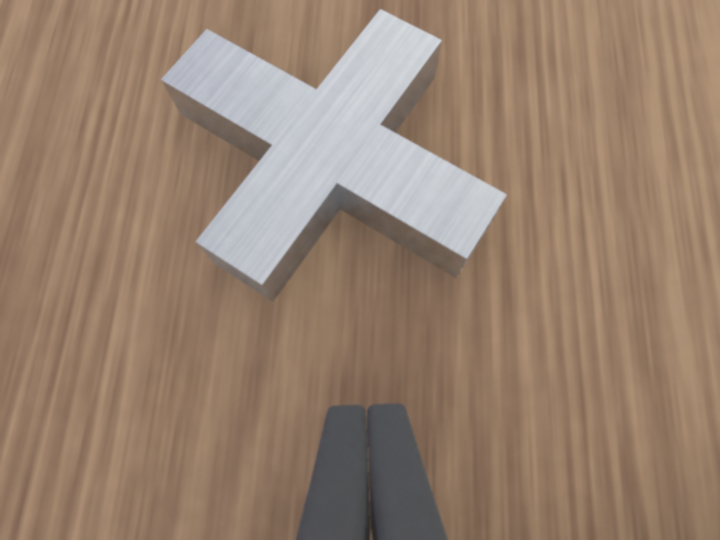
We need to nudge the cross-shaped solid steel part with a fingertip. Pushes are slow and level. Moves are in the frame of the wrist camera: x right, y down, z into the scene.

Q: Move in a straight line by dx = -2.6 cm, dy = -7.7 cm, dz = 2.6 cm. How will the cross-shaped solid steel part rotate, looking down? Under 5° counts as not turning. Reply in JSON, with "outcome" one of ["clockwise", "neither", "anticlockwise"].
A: {"outcome": "clockwise"}

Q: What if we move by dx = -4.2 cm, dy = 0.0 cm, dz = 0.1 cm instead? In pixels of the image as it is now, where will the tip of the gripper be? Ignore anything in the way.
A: (181, 440)

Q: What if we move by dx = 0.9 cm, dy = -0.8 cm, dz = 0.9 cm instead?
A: (404, 398)
